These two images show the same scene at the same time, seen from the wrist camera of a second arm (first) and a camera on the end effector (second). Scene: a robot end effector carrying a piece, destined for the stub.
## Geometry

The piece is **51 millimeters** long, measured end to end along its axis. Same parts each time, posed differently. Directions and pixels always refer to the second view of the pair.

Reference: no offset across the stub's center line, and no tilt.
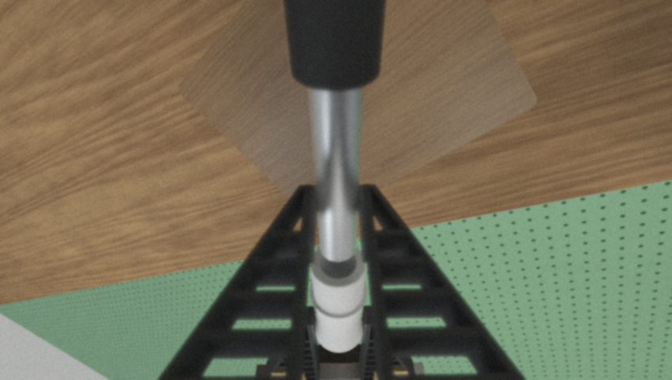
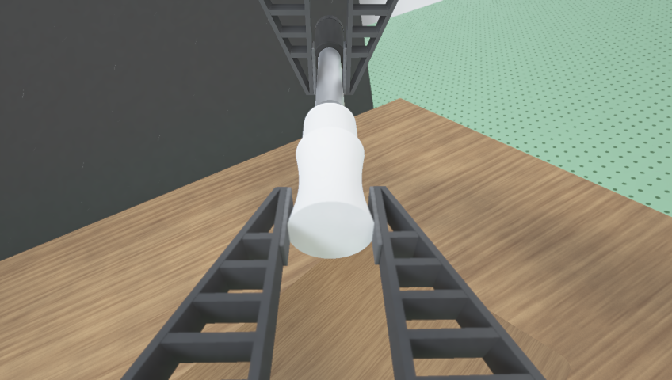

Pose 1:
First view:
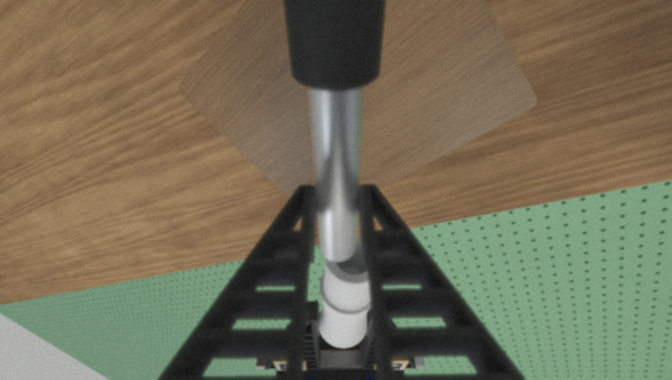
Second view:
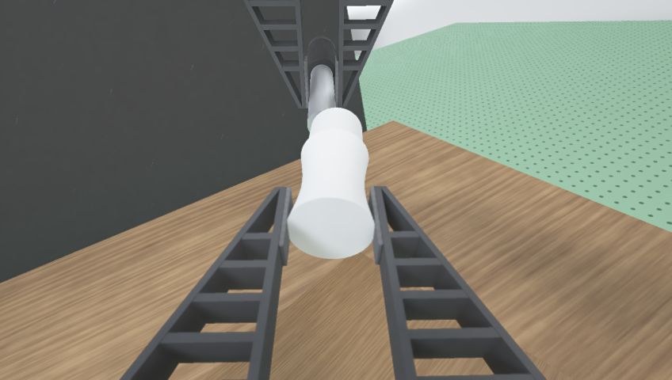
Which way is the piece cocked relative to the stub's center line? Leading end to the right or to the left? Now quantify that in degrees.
right, 4°
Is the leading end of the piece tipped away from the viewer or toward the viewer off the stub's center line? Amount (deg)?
toward, 1°
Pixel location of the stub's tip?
(322, 125)
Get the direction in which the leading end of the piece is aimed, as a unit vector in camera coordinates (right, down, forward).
[0.03, -0.64, 0.77]

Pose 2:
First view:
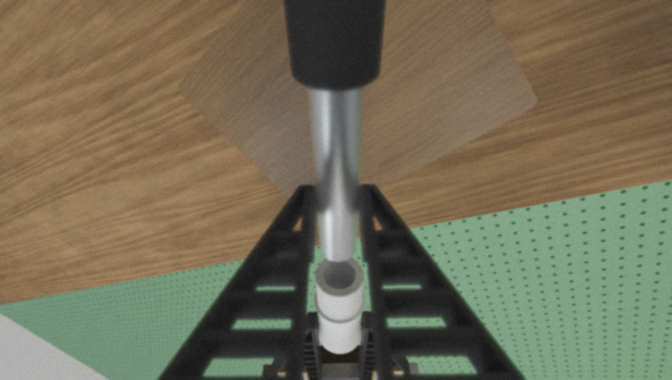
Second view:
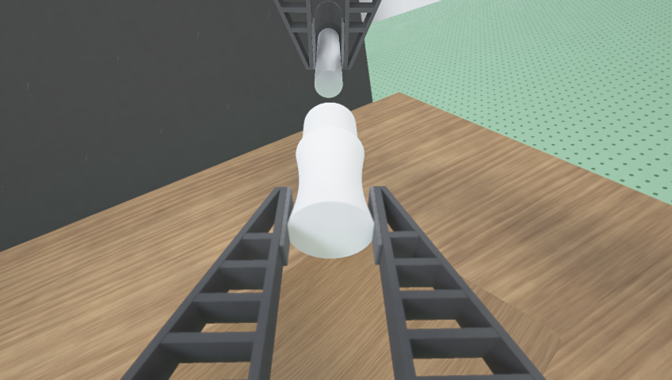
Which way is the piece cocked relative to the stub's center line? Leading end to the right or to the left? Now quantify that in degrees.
0°
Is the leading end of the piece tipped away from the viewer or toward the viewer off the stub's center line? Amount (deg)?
0°
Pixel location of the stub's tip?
(328, 84)
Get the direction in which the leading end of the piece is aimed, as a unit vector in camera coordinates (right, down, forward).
[-0.02, -0.68, 0.73]

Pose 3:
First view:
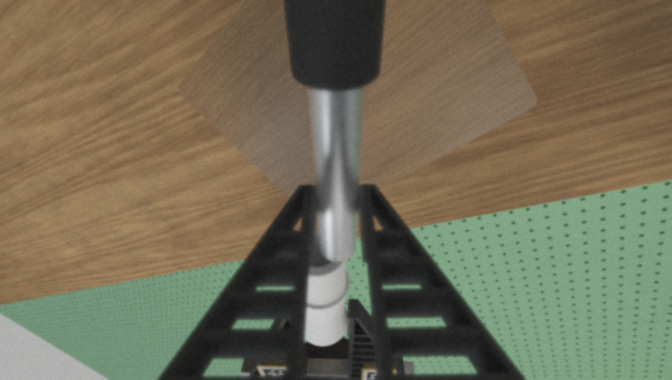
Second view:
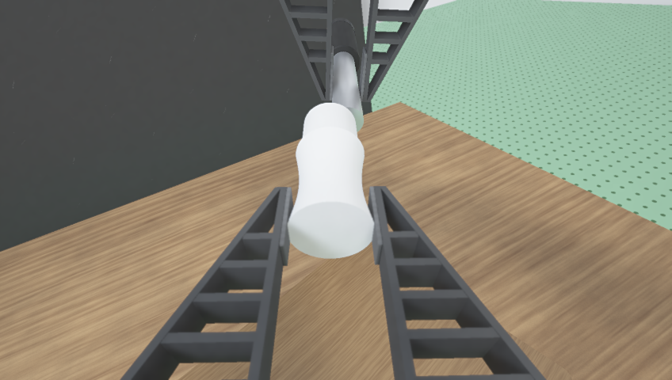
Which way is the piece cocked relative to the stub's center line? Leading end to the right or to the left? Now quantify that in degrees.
0°
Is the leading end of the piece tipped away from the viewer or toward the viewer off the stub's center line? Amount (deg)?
0°
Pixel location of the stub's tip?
(348, 121)
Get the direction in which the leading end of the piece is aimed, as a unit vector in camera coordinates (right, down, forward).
[-0.02, -0.68, 0.73]

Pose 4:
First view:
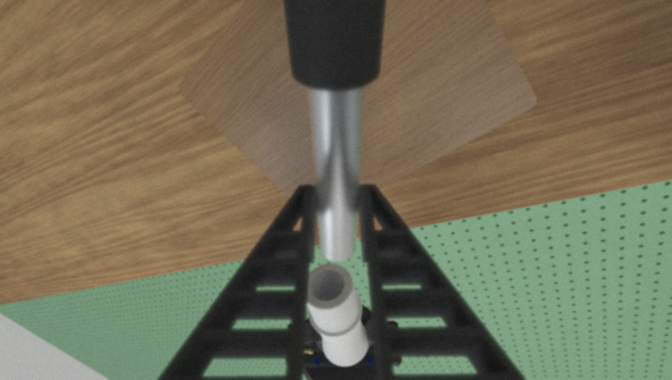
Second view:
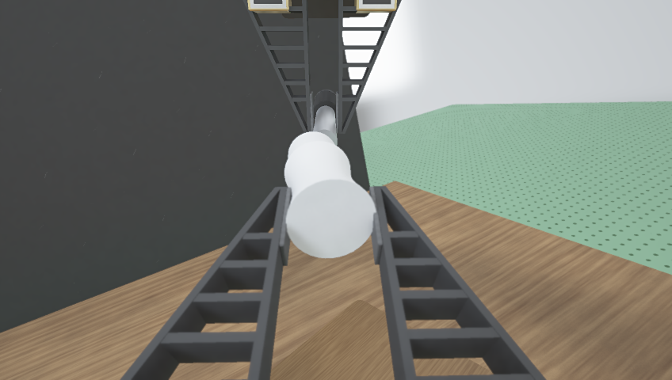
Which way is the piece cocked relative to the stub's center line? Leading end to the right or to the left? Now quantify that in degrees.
left, 8°
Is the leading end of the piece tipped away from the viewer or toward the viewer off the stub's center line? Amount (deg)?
away, 1°
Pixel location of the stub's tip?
(324, 142)
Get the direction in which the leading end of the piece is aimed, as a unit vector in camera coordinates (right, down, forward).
[-0.16, -0.41, 0.90]
